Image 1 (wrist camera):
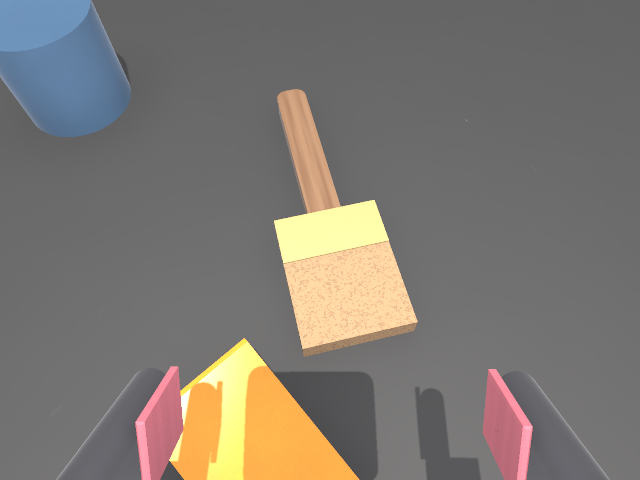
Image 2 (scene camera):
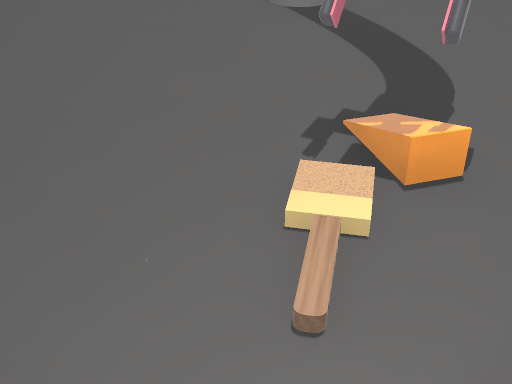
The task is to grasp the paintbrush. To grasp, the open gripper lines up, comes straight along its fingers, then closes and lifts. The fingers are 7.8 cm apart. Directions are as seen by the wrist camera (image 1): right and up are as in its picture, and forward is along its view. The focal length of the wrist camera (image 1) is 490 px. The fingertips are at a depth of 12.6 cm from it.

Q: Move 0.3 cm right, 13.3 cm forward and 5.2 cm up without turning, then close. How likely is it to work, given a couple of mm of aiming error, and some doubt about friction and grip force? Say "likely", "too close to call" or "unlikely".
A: likely

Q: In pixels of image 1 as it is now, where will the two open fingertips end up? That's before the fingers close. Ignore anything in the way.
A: [257, 219] and [405, 219]

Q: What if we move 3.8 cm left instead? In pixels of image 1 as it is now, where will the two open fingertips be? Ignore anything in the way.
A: [36, 397] and [337, 400]

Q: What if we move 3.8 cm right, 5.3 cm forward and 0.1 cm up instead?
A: [325, 349] and [540, 350]

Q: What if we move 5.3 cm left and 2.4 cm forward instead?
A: [30, 372] and [282, 374]

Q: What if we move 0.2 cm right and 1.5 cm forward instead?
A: [202, 381] and [474, 383]

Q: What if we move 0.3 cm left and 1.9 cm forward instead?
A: [191, 377] and [454, 379]
